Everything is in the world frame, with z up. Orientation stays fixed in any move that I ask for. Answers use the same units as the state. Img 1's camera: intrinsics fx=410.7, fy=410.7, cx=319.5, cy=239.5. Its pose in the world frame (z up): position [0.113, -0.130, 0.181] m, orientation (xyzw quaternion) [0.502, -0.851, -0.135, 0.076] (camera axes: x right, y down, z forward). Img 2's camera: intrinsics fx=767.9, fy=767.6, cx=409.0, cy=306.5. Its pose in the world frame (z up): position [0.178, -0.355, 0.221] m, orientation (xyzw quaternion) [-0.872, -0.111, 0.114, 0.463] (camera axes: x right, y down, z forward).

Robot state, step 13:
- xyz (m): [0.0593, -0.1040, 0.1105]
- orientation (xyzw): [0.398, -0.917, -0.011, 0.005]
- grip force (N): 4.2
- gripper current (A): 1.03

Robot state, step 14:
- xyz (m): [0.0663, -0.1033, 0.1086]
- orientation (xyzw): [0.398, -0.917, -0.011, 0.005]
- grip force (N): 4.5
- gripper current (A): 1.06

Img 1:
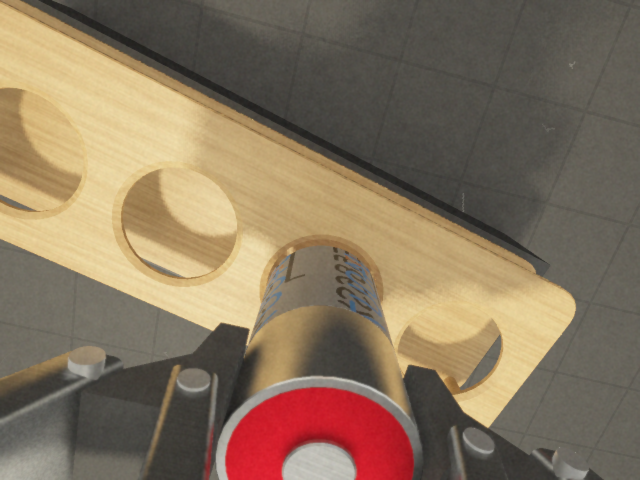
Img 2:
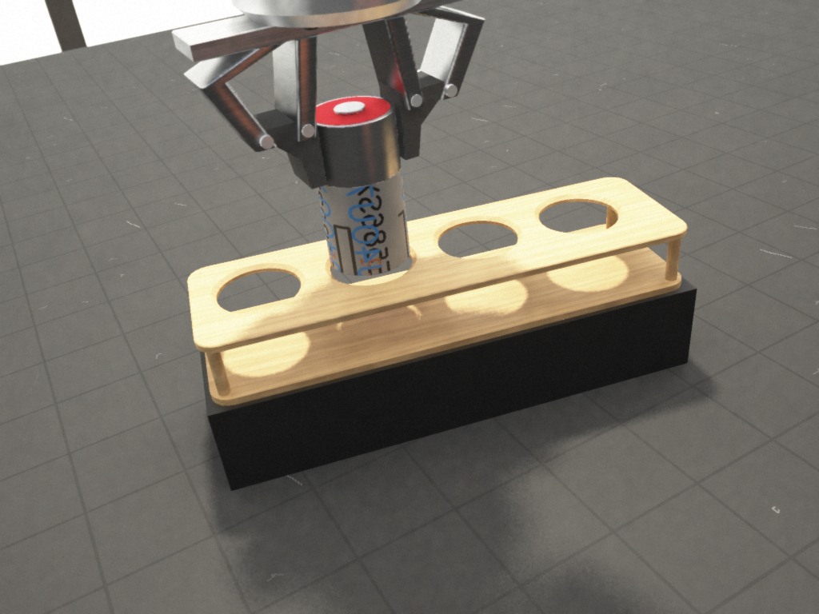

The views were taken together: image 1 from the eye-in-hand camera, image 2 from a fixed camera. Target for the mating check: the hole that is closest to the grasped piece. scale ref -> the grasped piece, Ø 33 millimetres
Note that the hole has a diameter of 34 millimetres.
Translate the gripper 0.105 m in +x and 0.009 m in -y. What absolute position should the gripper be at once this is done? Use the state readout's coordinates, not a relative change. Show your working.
Now at [0.0663, -0.1033, 0.1086]
Move by [0.1050, -0.0090, 0.0000]
x: 0.0663 + 0.1050 = 0.1713
y: -0.1033 - 0.0090 = -0.1123
z: 0.1086 + 0.0000 = 0.1086
Answer: [0.1713, -0.1123, 0.1086]
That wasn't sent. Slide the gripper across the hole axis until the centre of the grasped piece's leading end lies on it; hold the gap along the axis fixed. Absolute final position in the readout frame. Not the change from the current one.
[0.0663, -0.1033, 0.1086]
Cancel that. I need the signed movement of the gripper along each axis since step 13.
[0.0070, 0.0007, -0.0019]
